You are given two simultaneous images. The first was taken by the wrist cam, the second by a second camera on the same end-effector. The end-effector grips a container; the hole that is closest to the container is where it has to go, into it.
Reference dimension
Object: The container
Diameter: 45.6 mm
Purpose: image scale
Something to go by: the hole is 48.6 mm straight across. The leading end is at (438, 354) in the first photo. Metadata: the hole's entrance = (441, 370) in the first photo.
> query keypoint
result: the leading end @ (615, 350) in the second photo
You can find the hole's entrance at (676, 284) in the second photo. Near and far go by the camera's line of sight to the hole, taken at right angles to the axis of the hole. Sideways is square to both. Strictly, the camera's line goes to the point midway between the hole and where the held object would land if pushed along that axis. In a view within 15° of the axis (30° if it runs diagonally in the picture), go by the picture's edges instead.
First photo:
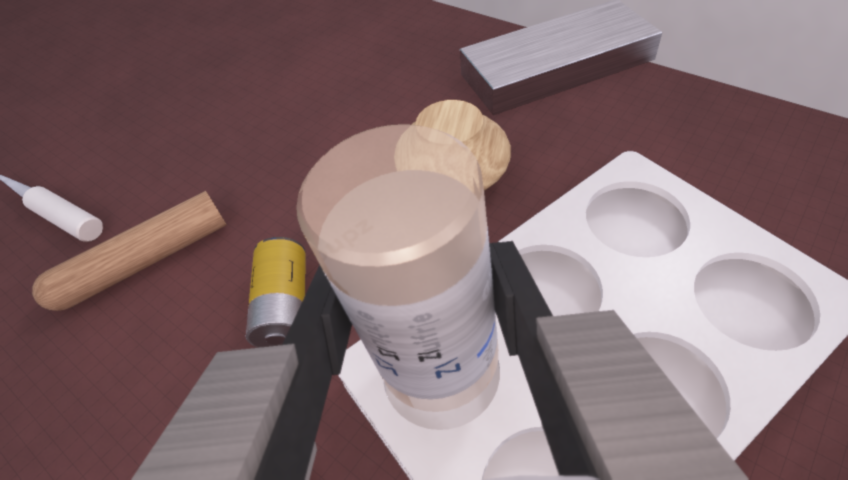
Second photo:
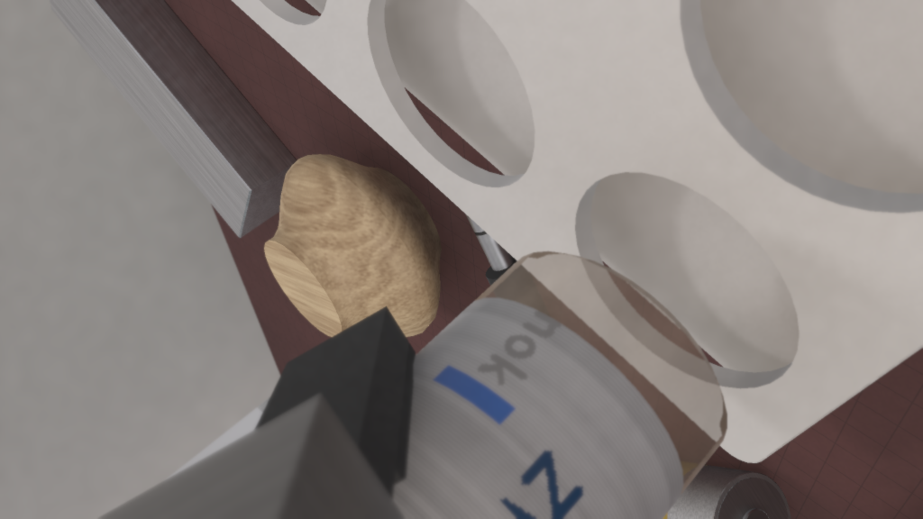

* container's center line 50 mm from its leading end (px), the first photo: (417, 283)

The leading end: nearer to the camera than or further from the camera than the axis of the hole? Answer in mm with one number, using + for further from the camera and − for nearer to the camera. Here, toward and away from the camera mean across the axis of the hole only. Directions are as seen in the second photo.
-2.5

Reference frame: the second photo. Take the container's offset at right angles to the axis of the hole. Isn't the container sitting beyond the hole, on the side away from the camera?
No
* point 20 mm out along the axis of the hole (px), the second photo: (608, 350)
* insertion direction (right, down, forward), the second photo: [0.70, -0.56, 0.43]
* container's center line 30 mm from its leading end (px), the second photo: (501, 473)
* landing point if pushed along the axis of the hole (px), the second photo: (685, 282)
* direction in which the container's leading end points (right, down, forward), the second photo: [0.67, -0.60, 0.43]
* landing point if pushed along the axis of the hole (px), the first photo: (442, 376)
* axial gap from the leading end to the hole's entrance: 20.4 mm

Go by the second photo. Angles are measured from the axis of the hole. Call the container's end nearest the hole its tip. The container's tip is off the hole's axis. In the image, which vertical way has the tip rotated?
Up

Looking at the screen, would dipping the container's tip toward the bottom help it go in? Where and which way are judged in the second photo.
Yes

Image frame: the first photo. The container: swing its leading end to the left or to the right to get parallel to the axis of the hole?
left

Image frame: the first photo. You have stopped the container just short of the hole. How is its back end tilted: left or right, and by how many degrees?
Left, 3°
